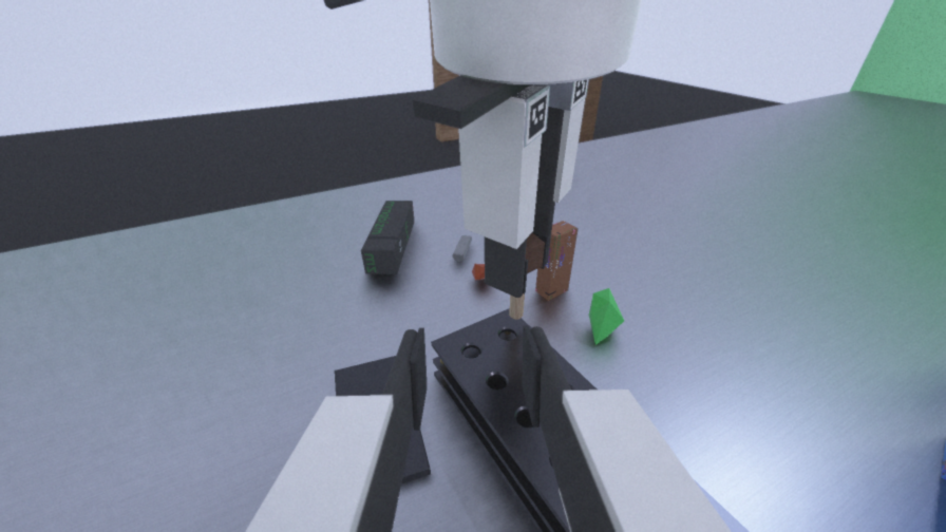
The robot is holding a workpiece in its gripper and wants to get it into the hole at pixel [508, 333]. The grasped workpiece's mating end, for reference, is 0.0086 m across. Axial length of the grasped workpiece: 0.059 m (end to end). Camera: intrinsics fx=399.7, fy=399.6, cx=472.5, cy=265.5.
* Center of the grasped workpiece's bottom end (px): (516, 313)
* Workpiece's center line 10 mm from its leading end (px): (516, 303)
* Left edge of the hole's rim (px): (499, 332)
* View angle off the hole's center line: 46°
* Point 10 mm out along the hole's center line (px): (508, 321)
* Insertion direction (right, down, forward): [0.01, 0.82, 0.57]
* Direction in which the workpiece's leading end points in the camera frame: [0.03, 0.74, 0.67]
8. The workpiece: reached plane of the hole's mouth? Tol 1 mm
No
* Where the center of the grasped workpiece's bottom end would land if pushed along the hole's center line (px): (515, 324)
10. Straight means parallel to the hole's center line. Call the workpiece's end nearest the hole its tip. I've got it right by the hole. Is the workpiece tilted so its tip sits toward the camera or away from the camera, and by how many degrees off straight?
Tip away from the camera, 8°
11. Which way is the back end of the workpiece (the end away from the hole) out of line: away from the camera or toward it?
Toward it
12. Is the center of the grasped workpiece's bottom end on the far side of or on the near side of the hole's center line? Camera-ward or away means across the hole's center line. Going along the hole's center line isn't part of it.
Far side
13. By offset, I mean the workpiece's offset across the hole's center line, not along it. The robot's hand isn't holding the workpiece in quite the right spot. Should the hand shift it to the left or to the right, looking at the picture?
It should shift it to the left.
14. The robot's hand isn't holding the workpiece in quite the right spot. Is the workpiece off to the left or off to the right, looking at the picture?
It's off to the right.
